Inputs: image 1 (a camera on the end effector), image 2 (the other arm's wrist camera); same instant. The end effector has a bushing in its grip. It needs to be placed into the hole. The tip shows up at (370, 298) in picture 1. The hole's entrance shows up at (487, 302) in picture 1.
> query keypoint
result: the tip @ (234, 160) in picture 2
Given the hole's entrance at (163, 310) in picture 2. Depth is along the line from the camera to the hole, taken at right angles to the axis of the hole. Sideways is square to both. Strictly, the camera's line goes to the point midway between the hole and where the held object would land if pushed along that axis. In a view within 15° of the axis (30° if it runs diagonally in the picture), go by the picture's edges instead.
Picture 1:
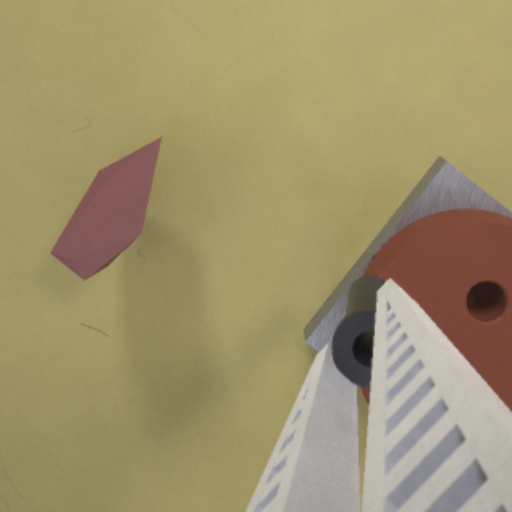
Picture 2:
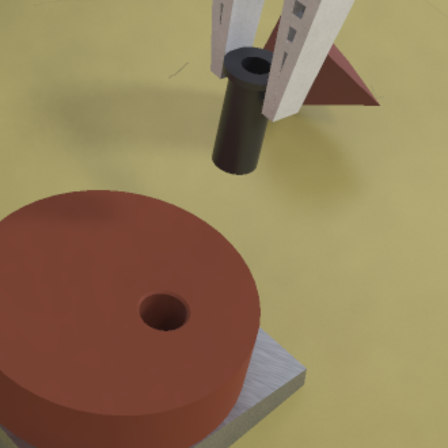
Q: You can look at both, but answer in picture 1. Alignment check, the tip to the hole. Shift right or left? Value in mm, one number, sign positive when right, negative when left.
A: 31.5

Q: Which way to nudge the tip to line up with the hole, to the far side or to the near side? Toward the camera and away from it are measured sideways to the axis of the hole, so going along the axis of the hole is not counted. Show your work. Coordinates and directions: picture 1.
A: Picture 1: tip at (370, 298), hole at (487, 302)
Picture 2: tip at (234, 160), hole at (163, 310)
Let g be the gap along the axis, d the offset away from picture 1's camera, and s the offset to the right in picture 1
s ≈ -31.5 mm
In picture 1 it looks -18.4 mm out along the axis: 0.41 g + 0.89 d + 0.17 s = -18.4
In picture 2 it looks 44.9 mm out along the axis: 0.67 g - 0.29 d - 0.69 s = 44.9
Solving: g = 23.5 mm, d = -25.5 mm
So: far side

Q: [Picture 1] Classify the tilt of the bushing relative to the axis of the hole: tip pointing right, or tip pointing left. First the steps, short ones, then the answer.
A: Tip at (370, 298)
30 mm back along its center line: (370, 345)
If it were straight, that would be at (377, 345)
The difference has a component of 5.9 px left
At about 4.42 px/mm, that's 5.9 / 4.42 = 1.3 mm
Its back end leans asin(1.3 / 30) = 2° that way, so its tip points right
So: right

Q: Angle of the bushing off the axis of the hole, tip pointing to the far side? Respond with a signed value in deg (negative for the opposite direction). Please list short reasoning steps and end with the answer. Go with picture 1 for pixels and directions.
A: Tip at (370, 298)
30 mm back along its center line: (370, 345)
If it were straight, that would be at (377, 345)
The difference has a component of 3.1 px to the near side
At about 4.33 px/mm, that's 3.1 / 4.33 = 0.7 mm
Its back end leans asin(0.7 / 30) = 1° that way, so its tip points to the far side
So: 1
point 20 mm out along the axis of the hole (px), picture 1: (504, 327)
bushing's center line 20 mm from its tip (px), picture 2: (248, 102)
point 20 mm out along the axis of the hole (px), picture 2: (173, 259)
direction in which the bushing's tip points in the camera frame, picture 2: [-0.12, 0.76, 0.64]
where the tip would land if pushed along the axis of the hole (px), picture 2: (220, 220)
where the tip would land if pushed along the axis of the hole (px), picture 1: (366, 271)

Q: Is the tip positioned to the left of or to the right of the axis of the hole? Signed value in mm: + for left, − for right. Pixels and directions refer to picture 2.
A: -10.4

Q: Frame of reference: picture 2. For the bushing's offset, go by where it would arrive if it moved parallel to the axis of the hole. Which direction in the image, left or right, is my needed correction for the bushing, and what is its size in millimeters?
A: Left, 10.4 mm
